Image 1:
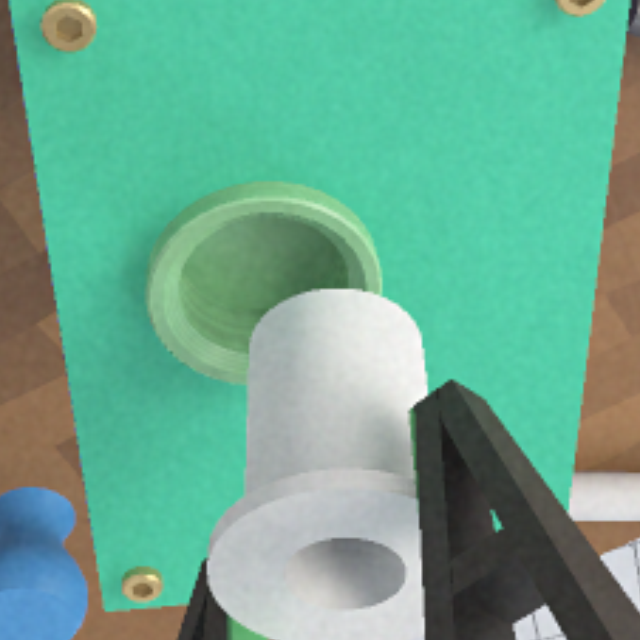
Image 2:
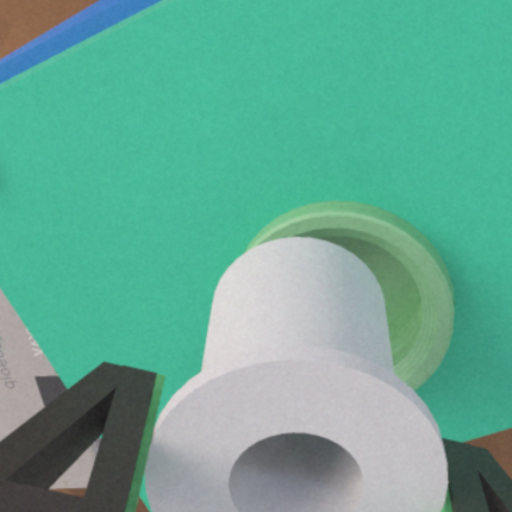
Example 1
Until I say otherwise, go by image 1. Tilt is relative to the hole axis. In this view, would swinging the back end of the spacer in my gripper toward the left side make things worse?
Yes

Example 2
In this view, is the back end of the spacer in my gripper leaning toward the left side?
Yes

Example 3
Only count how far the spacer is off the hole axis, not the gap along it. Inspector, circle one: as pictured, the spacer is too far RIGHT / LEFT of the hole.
Right

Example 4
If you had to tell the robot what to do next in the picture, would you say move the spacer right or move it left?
I'd say move it left.

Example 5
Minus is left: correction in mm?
-6.5 mm

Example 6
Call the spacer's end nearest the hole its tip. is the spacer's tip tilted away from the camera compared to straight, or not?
no
